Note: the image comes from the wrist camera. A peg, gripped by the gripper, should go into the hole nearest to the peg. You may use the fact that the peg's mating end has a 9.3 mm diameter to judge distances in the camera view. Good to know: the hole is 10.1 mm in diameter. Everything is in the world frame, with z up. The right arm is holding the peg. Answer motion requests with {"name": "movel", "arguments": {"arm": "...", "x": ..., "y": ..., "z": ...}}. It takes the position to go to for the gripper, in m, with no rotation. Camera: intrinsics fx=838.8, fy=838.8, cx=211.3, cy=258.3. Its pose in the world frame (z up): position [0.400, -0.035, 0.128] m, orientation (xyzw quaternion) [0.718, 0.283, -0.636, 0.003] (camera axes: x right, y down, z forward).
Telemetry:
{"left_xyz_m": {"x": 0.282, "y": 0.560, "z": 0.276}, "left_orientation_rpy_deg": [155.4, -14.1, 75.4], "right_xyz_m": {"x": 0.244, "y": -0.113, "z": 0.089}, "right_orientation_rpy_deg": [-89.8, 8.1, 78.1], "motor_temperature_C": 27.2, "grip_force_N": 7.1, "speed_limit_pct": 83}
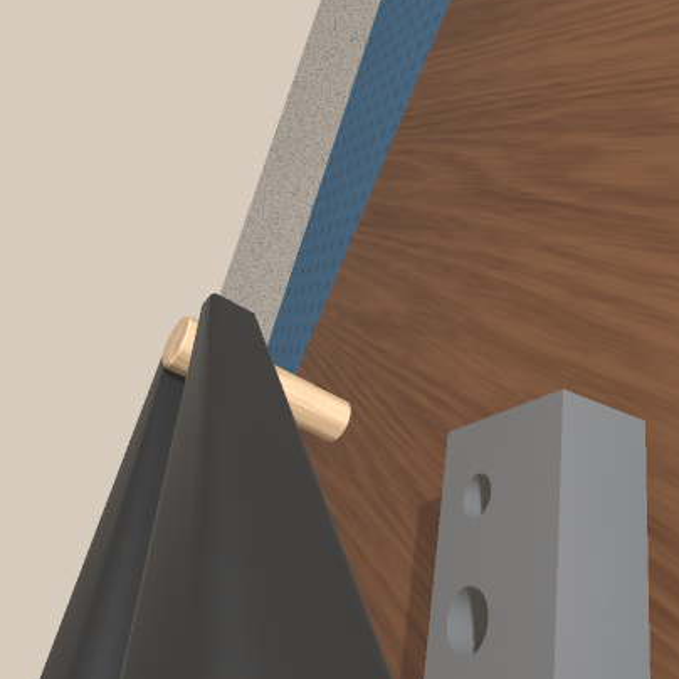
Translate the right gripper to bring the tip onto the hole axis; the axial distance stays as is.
{"name": "movel", "arguments": {"arm": "right", "x": 0.249, "y": -0.116, "z": 0.089}}
